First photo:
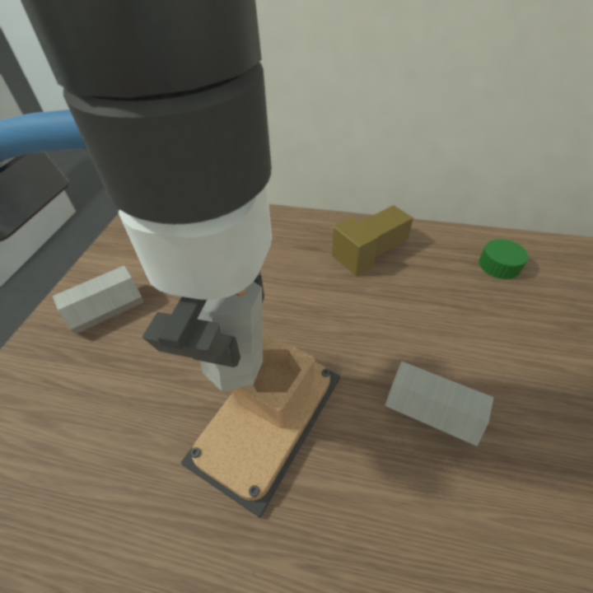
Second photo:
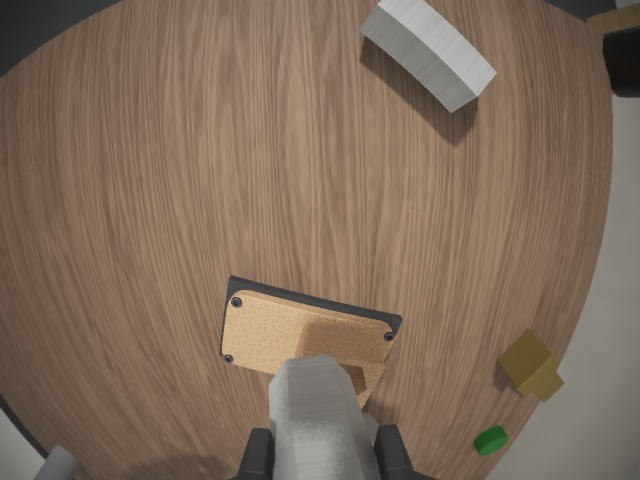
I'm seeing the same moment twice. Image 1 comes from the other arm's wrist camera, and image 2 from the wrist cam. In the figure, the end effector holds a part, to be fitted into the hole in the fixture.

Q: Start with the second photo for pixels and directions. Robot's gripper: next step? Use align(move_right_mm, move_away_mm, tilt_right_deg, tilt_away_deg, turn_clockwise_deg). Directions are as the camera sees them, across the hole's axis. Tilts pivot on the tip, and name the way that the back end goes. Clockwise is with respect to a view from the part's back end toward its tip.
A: align(12.8, 21.5, -8, -3, 17)
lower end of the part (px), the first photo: (233, 366)
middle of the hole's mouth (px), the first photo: (273, 369)
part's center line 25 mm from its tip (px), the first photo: (230, 339)
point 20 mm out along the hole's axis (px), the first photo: (270, 353)
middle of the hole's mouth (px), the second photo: (335, 384)
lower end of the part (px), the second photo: (309, 381)
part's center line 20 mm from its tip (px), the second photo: (315, 415)
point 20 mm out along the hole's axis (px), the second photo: (337, 412)
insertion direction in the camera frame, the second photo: [-0.01, -0.31, 0.95]
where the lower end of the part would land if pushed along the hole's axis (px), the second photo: (310, 357)
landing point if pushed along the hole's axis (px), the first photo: (237, 380)
